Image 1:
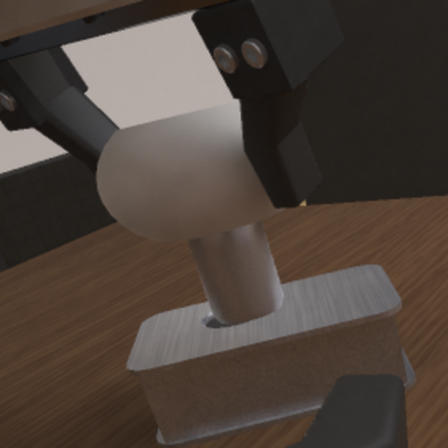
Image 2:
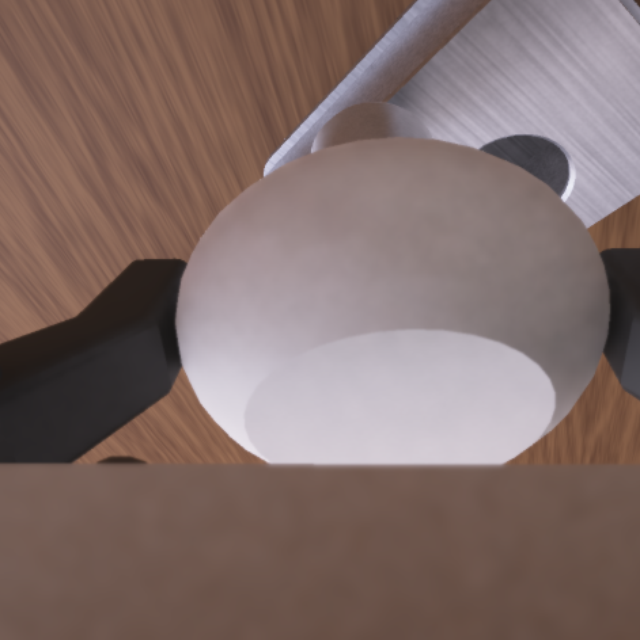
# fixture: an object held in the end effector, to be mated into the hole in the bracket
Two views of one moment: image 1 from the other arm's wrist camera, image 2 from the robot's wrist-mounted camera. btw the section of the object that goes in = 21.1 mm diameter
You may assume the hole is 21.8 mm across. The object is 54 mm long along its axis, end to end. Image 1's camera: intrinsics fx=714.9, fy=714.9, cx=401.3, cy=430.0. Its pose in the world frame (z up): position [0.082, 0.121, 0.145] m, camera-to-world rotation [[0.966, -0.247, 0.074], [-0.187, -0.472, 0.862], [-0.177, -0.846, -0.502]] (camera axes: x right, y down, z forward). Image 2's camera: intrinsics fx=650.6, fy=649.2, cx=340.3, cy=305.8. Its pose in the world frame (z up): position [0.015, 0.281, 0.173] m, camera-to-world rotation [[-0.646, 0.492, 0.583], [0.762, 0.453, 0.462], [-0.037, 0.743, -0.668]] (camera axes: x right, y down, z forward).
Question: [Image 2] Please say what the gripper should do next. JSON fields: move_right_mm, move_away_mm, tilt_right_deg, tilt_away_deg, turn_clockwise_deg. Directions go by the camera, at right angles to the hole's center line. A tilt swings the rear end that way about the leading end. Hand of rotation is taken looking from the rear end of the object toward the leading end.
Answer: {"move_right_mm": 24.8, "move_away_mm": 20.0, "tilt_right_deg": -3, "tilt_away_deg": -2, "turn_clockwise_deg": 0}
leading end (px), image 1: (250, 311)
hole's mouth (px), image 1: (235, 313)
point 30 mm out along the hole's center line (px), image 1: (207, 224)
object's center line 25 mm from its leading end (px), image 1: (223, 226)
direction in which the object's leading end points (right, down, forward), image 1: [0.21, 0.87, 0.44]
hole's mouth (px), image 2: (513, 185)
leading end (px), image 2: (371, 149)
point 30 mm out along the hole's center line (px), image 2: (539, 295)
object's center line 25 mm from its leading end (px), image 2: (381, 251)
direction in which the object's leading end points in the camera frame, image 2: [-0.03, -0.76, 0.65]
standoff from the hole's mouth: 9.6 mm
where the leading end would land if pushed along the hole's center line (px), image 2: (372, 119)
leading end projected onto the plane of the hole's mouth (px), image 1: (259, 341)
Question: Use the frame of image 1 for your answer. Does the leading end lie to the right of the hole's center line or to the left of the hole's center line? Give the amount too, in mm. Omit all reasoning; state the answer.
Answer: right, 4.5 mm
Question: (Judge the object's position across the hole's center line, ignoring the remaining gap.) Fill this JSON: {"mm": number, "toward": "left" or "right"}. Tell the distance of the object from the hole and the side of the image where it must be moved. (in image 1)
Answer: {"mm": 4.5, "toward": "left"}
